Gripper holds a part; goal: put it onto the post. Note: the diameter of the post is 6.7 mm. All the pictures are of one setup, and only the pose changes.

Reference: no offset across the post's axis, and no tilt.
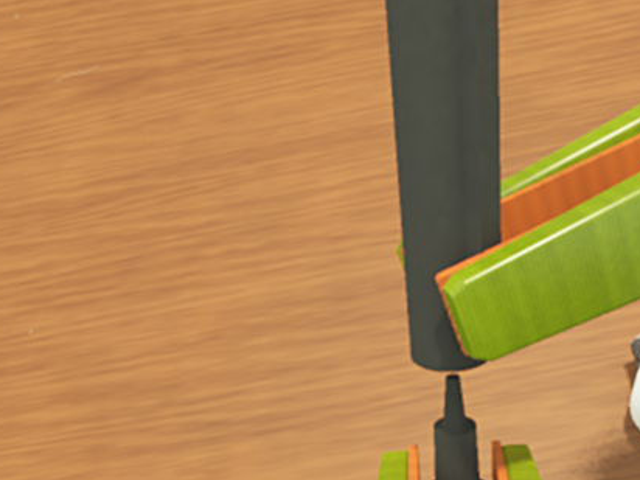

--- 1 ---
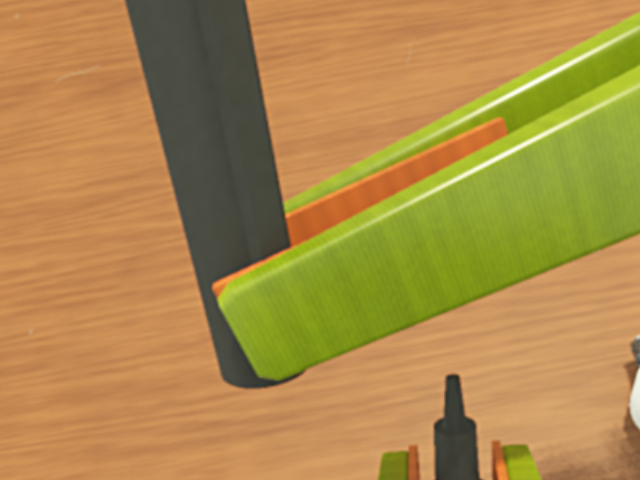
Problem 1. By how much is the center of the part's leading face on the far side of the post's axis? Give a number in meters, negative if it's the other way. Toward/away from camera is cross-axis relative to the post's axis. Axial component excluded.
-0.0055
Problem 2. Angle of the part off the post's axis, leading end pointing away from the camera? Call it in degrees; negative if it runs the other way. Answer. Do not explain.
3
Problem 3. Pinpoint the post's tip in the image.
(452,376)

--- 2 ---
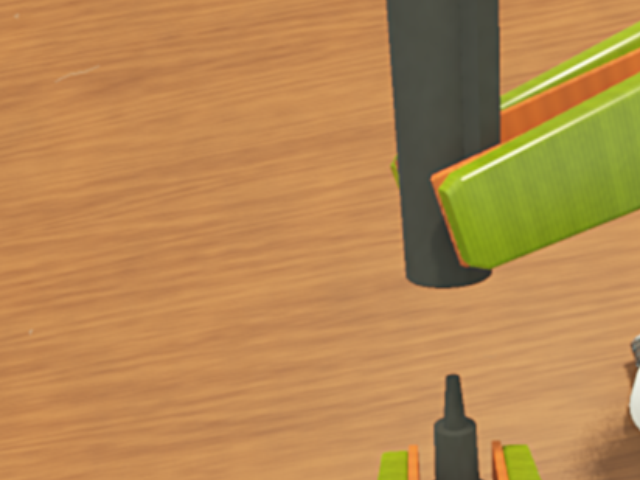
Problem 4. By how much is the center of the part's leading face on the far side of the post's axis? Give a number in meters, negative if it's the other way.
0.0000
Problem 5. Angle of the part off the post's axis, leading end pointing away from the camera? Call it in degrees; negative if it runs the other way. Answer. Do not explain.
0
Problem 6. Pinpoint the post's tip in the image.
(452,376)

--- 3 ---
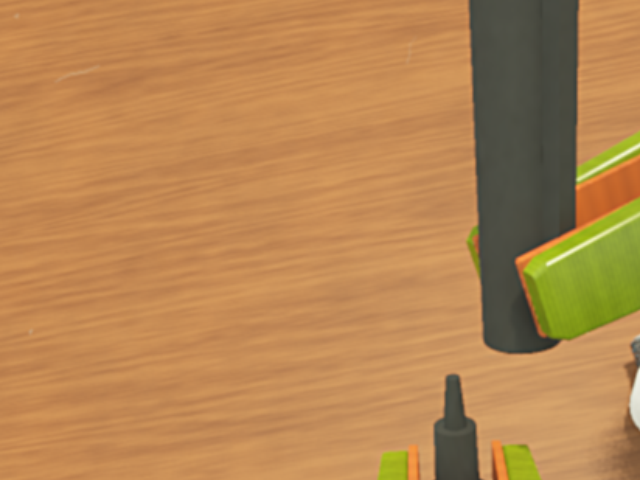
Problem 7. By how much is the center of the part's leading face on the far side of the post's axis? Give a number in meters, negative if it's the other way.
0.0055
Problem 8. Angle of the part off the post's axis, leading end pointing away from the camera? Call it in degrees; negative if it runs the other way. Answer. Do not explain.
-1
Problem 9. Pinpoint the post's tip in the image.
(452,376)

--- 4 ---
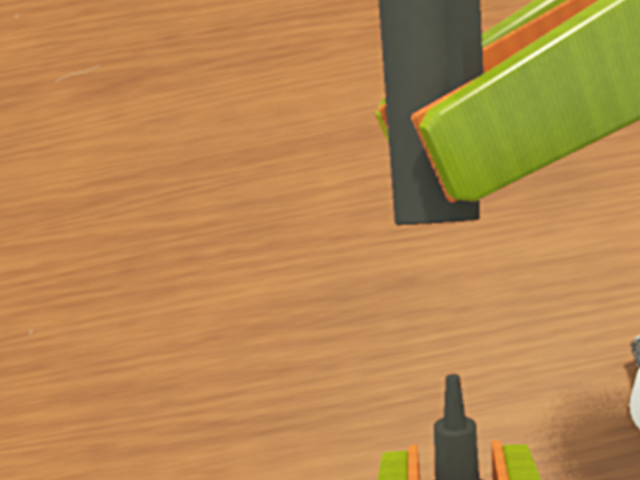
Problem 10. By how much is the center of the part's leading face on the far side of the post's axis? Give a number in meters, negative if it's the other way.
0.0038
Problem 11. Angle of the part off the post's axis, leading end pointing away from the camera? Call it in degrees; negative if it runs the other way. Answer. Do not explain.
-12
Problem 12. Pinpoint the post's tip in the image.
(452,376)
